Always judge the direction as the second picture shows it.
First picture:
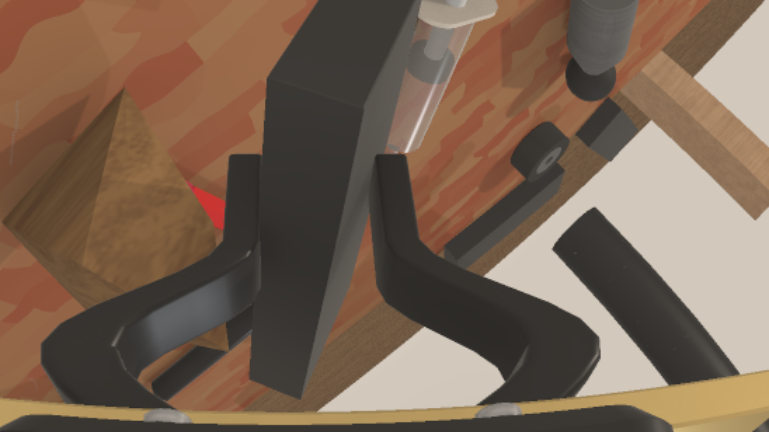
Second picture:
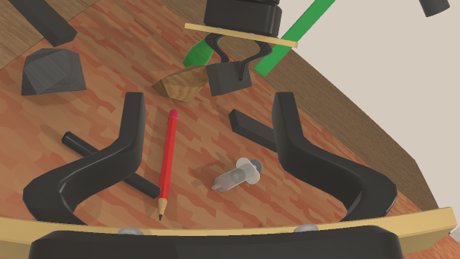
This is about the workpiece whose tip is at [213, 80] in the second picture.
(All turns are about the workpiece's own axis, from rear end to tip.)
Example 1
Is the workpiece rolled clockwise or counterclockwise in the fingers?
counterclockwise
